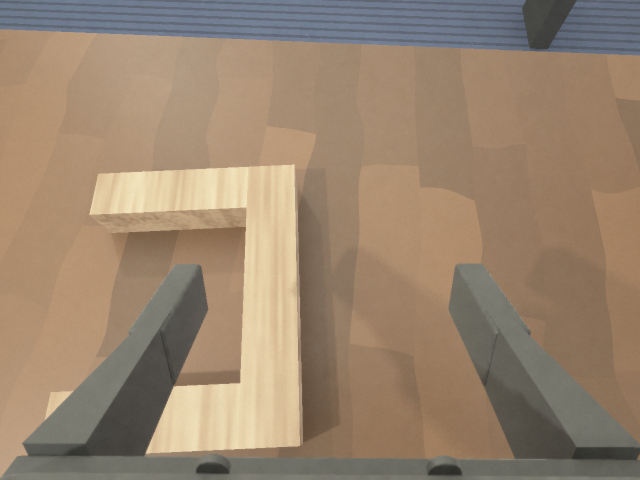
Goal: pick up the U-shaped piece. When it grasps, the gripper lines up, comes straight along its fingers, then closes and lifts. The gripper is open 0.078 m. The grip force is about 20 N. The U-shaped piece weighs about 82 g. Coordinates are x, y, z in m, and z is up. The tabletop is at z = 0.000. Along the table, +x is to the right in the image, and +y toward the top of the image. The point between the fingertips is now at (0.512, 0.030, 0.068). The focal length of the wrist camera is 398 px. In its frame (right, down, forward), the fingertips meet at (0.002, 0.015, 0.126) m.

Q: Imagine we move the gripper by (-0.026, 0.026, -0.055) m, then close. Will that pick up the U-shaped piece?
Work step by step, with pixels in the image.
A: Open fingertips: (189, 269) and (354, 269)
Their height above the table: 0.013 m
Way in: clear.
The fingers overlap it by 0.021 m from their tips.
Width at the pads: 0.024 m
Once gripped, the pads press on it head-on.
Weight: about 82 g
Center of mass: (215, 295)
The pads can hold that.
Answer: Yes.
